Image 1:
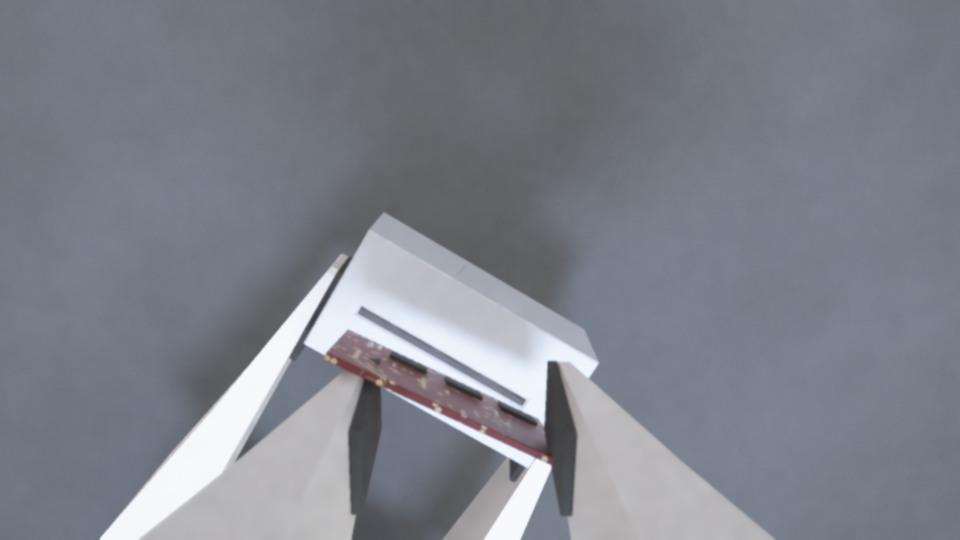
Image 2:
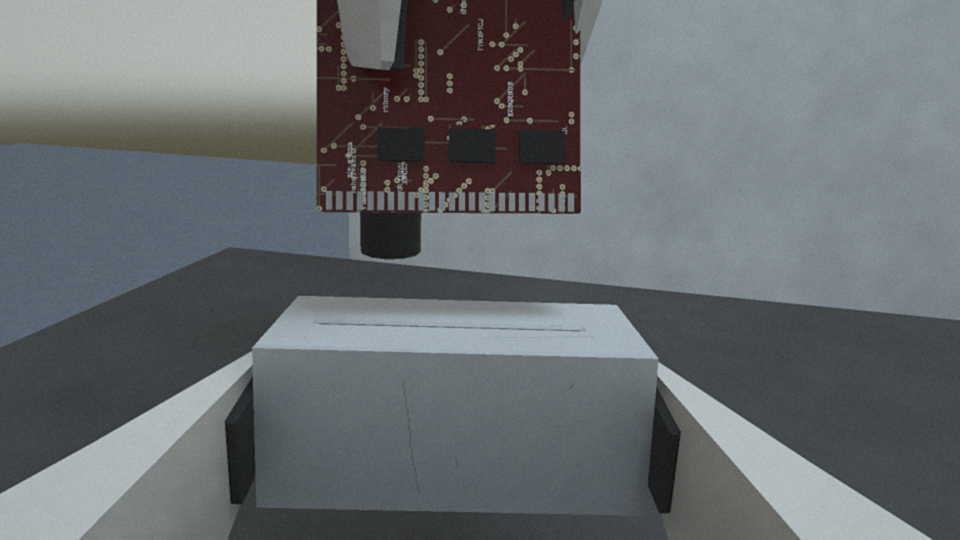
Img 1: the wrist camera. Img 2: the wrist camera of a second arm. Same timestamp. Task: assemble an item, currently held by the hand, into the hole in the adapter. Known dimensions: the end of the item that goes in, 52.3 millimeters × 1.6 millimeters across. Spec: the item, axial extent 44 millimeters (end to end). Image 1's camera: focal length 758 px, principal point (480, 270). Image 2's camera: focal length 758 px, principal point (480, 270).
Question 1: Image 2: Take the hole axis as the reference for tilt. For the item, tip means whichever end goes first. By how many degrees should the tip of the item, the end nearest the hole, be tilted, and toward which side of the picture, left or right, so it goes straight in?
2° to the left
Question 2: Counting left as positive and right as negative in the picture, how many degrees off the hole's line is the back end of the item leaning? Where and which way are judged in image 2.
2°
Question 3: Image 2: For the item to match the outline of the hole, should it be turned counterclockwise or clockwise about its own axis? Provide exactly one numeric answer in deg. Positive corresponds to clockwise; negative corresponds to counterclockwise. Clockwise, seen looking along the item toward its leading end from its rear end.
5
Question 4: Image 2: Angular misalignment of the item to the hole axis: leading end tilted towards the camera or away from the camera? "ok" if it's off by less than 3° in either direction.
towards
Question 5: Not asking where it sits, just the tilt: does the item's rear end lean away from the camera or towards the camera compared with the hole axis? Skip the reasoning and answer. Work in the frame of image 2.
away
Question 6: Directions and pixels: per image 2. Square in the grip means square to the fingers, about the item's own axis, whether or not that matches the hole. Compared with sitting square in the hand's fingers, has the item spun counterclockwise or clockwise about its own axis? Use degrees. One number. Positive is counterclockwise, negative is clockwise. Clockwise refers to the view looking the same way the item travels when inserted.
-25
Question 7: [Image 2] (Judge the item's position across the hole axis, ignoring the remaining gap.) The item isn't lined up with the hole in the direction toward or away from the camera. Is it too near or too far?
Too far
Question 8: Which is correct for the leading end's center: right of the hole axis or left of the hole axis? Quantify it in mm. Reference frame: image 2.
0.5 mm left
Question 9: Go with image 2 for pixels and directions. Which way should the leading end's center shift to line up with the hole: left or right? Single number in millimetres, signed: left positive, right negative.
-0.5
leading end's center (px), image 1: (442, 376)
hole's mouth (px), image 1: (442, 357)
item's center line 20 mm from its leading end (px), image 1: (445, 391)
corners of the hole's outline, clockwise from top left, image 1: (361, 306), (526, 400), (522, 407), (356, 314)
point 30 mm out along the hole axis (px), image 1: (436, 399)
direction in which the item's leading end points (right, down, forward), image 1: [-0.08, -0.02, 1.00]
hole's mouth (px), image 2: (450, 325)
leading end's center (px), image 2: (450, 212)
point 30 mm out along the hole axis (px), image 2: (454, 175)
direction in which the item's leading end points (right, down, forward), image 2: [0.00, 1.00, -0.01]
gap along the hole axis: 22.3 mm
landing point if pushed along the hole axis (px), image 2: (447, 321)
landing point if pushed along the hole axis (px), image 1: (446, 347)
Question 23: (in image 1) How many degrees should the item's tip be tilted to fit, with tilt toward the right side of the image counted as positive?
3°
